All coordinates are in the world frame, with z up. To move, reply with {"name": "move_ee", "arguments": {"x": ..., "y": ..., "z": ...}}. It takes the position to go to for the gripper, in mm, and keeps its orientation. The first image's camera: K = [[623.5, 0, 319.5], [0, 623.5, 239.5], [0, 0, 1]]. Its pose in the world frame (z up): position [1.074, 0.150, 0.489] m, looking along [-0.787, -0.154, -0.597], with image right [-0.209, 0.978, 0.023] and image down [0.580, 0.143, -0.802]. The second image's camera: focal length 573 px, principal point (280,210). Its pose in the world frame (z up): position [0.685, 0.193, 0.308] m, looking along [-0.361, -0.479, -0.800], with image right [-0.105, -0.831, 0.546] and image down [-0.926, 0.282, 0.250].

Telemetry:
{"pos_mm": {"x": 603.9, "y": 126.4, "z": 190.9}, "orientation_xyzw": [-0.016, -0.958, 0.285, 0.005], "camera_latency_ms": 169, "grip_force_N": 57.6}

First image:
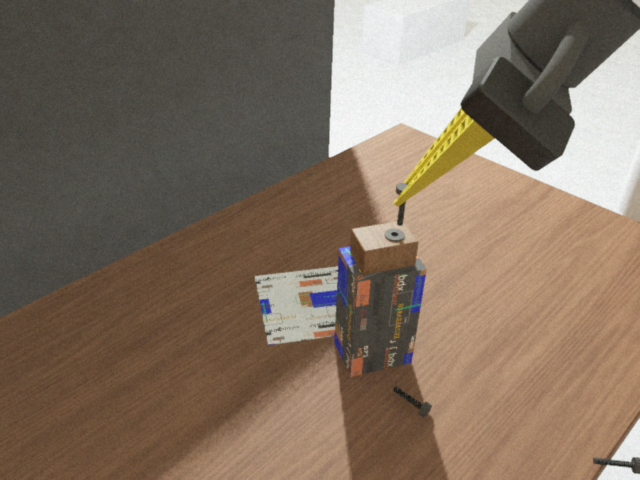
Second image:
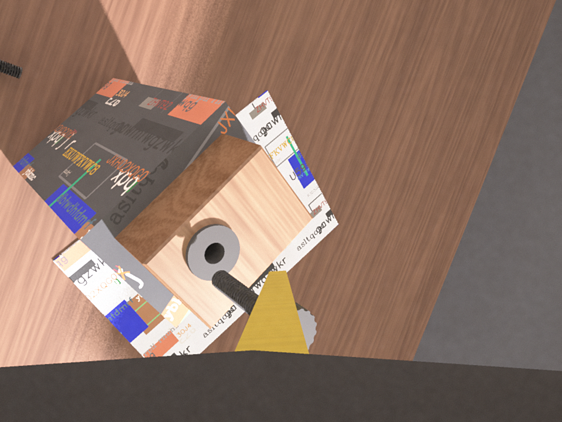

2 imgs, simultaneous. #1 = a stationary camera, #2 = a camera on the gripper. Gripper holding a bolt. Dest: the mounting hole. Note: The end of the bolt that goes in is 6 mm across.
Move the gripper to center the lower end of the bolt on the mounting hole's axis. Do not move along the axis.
{"name": "move_ee", "arguments": {"x": 608.4, "y": 123.1, "z": 190.9}}

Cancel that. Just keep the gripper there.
{"name": "move_ee", "arguments": {"x": 603.9, "y": 126.4, "z": 190.9}}
